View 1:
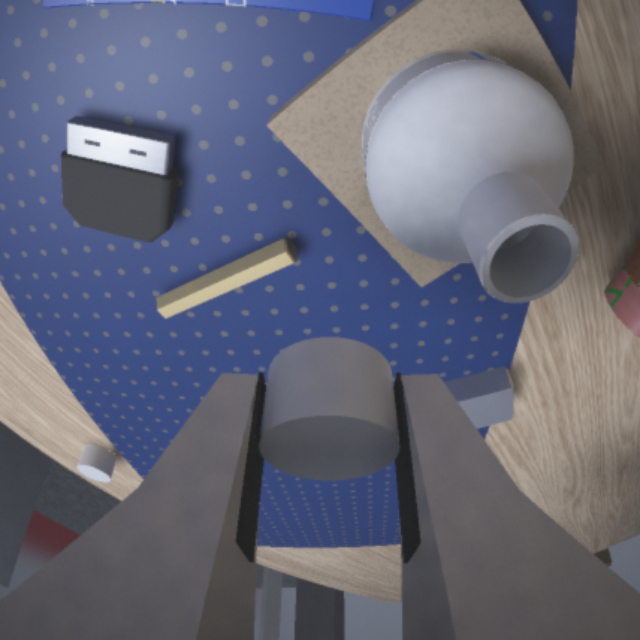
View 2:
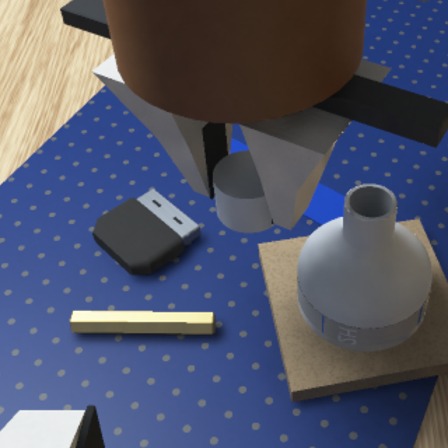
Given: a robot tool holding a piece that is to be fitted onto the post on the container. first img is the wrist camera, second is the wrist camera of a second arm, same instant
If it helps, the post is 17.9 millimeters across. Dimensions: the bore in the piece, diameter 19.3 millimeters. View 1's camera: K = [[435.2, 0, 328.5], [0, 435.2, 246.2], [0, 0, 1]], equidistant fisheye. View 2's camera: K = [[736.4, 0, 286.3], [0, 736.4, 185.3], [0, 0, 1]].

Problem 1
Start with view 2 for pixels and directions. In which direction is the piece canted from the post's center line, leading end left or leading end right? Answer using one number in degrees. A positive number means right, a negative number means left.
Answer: 0
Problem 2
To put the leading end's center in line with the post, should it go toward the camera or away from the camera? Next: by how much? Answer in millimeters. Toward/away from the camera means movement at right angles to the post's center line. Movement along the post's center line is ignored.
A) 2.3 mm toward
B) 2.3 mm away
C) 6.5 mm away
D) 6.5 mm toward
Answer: C
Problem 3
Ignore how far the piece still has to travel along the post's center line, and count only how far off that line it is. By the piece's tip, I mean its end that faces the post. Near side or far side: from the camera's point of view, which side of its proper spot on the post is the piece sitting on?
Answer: Near side
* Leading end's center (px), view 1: [330, 377]
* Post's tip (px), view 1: [531, 263]
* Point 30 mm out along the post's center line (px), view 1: [609, 418]
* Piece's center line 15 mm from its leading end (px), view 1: [329, 449]
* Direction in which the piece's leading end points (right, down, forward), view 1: [0.01, -0.57, 0.82]
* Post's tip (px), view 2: [371, 201]
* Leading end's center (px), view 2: [250, 208]
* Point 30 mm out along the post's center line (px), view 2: [377, 133]
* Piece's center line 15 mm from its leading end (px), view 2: [248, 175]
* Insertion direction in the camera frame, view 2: [0.01, 0.72, 0.70]
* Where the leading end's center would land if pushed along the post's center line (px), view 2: [251, 213]
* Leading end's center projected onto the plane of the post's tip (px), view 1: [330, 366]
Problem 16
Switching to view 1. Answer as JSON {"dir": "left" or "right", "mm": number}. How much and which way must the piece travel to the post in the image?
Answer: {"dir": "right", "mm": 38.1}
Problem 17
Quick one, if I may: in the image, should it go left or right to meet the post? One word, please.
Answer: right
